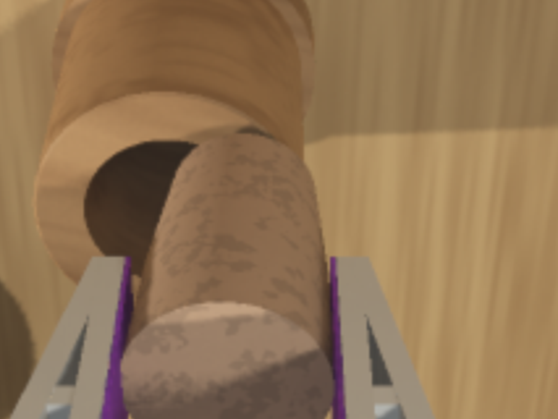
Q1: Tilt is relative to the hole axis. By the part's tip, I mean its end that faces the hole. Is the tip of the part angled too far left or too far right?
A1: Too far right

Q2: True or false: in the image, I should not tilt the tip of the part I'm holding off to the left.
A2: False

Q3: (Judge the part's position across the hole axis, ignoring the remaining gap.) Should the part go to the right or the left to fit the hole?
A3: It should go to the left.

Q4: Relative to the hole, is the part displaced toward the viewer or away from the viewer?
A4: Toward the viewer

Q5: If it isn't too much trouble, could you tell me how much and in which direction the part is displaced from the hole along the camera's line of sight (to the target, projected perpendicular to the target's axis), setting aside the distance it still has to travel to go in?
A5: 5.9 mm toward the camera

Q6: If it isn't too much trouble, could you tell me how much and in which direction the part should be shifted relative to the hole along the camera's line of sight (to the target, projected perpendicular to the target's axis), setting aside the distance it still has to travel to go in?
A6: 5.9 mm away from the camera
